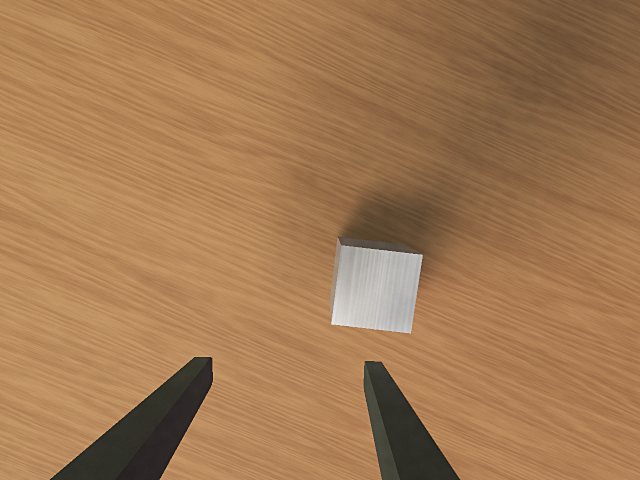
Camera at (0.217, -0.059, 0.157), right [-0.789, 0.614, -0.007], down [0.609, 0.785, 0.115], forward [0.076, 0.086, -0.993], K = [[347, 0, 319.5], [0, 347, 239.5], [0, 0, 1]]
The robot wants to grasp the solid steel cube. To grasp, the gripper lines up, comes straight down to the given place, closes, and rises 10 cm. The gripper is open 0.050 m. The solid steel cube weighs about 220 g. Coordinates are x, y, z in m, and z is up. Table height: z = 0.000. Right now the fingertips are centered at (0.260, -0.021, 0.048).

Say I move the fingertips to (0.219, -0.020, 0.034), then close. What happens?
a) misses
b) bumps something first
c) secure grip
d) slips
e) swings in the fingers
a
